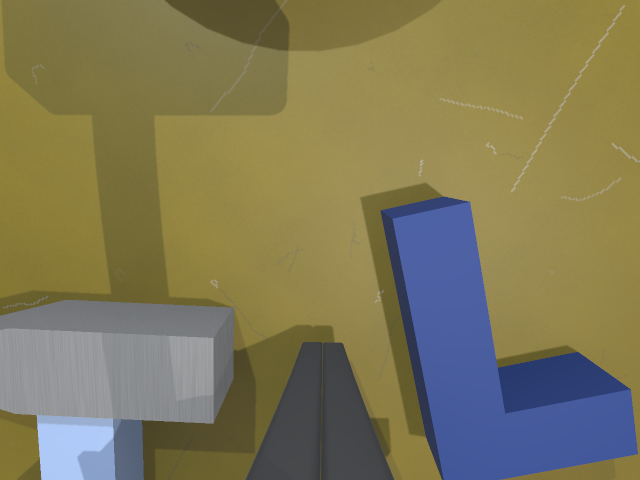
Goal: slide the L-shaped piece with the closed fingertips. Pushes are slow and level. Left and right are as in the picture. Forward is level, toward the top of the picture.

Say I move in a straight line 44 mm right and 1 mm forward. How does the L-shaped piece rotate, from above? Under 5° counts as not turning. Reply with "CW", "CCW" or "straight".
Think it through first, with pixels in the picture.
The push goes from (322, 353) to (458, 352).
In the picture, it goes mostly right.
The center of mass is at (476, 359). Projected to the push's height, it's at (471, 352).
The push's line passes through the center of mass.
Pushing right, through the center of mass, slides it with almost no turn.
Answer: straight
